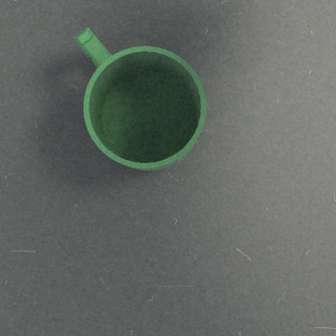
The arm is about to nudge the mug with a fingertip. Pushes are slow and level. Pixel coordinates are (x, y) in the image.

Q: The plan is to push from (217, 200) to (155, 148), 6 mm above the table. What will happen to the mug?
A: It slides, and turns clockwise by about 10° (seen from above).
